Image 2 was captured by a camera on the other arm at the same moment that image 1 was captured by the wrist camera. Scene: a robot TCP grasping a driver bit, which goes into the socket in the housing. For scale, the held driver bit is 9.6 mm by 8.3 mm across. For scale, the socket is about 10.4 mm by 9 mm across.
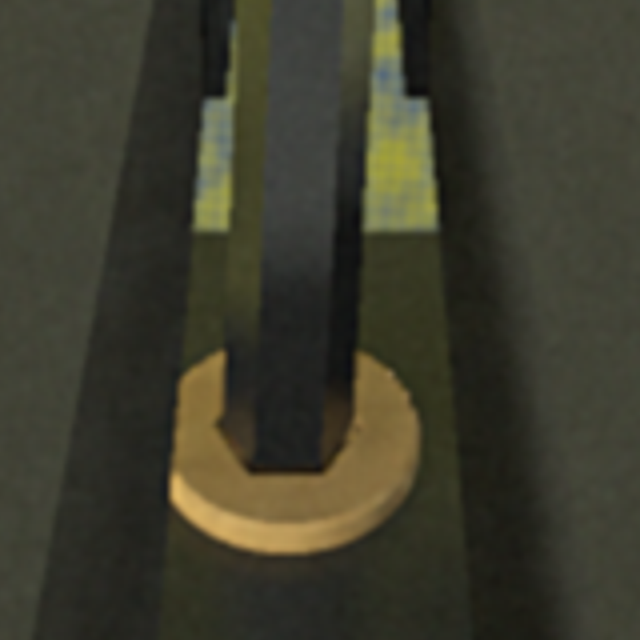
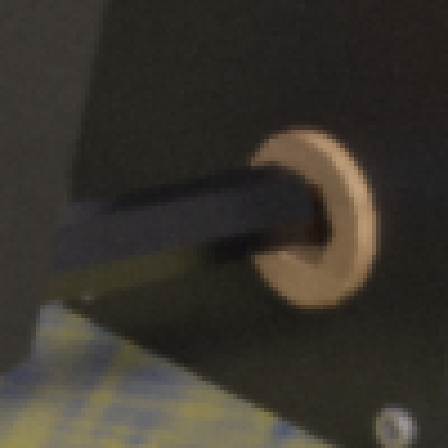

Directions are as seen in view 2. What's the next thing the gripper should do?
Swing the driver bit's tail end 2° toward the top of the picture and 4° toward the viewer, pivoting on its tip. Shift the driver bit 0.2 cm toward the bottom of the picture and 0.1 cm away from the viewer. Then push it straight in.
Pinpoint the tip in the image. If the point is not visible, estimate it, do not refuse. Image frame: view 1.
(287, 431)
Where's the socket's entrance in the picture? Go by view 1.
(288, 424)
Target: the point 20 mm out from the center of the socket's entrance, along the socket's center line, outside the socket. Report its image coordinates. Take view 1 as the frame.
(287, 184)
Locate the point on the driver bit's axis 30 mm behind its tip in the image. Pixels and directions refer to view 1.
(304, 43)
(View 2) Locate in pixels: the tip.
(290, 202)
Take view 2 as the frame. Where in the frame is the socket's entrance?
(298, 220)
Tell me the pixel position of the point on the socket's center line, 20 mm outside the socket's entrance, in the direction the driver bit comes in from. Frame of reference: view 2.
(152, 246)
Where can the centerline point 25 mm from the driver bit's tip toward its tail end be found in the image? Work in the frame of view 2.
(98, 245)
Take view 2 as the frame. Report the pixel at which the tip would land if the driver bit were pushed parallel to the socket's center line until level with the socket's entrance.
(300, 201)
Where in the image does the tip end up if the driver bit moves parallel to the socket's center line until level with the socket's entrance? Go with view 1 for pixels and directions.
(287, 448)
